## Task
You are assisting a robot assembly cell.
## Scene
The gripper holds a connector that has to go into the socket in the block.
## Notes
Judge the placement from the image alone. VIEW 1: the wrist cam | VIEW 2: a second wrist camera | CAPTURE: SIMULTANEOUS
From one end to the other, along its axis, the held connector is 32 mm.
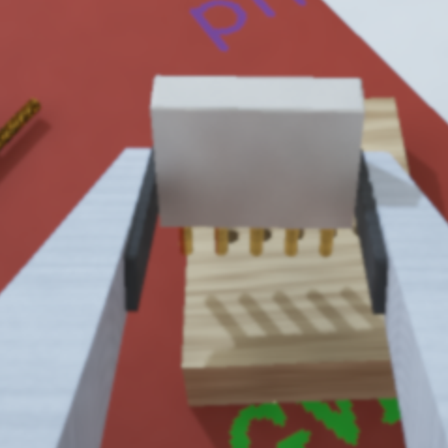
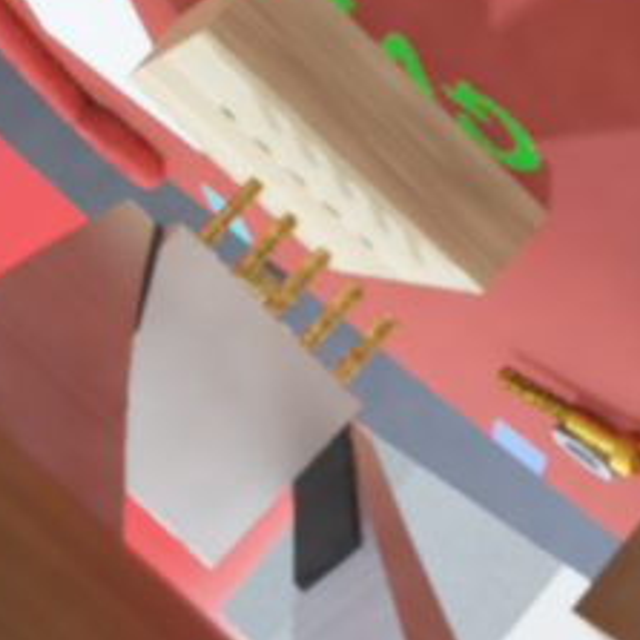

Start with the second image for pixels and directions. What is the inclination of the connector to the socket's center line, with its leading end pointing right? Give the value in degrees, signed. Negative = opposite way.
3
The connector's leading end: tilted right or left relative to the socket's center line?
right
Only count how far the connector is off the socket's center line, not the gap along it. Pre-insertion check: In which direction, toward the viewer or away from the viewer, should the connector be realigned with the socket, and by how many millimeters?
Away from the viewer, 5 mm
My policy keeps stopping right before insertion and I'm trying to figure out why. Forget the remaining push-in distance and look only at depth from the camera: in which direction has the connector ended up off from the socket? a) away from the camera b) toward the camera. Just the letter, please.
b
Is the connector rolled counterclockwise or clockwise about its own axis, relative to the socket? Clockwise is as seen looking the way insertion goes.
clockwise
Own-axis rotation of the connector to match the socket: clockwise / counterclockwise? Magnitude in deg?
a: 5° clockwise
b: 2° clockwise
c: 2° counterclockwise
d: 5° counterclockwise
c
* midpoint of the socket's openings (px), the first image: (296, 232)
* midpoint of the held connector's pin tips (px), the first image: (256, 251)
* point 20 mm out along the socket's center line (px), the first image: (294, 142)
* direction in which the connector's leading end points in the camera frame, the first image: [-0.01, 0.79, 0.61]
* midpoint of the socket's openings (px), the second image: (296, 177)
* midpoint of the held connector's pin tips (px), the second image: (326, 251)
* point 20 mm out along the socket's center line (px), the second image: (174, 319)
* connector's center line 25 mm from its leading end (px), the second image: (159, 428)
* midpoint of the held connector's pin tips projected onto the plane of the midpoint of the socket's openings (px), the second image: (356, 216)
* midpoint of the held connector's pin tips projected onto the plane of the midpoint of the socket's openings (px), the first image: (257, 271)
